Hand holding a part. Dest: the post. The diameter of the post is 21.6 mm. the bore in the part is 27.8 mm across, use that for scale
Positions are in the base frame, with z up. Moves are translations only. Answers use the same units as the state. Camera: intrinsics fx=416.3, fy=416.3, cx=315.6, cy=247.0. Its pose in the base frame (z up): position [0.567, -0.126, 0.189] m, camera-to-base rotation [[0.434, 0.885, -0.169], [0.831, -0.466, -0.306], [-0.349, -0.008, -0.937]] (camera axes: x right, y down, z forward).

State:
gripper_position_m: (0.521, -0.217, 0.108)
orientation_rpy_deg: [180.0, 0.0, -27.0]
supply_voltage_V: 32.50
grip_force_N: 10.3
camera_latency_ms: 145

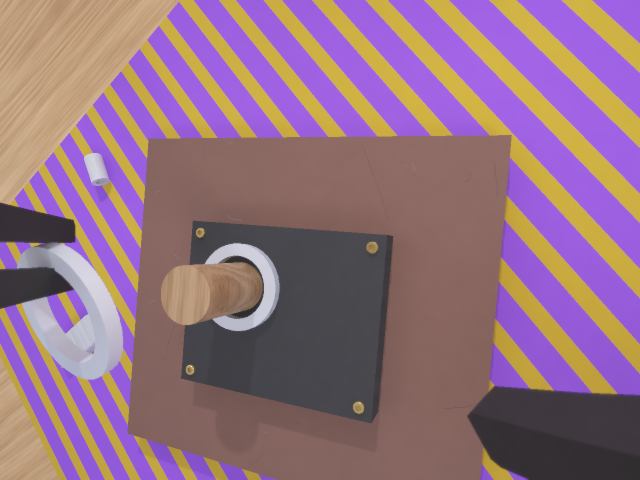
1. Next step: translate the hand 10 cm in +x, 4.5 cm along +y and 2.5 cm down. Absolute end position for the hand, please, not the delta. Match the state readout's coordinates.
(0.621, -0.172, 0.083)
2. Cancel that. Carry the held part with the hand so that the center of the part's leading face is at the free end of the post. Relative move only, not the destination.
(0.002, 0.003, -0.041)
